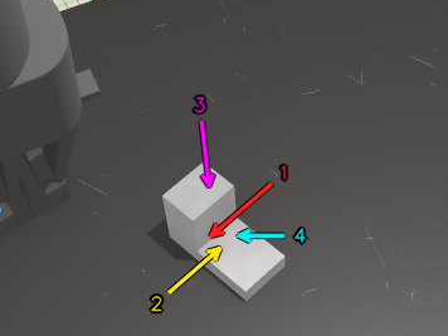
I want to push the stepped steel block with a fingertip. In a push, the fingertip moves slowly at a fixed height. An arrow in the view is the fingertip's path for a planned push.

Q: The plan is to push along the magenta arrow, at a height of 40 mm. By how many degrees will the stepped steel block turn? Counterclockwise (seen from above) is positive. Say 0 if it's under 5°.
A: 0
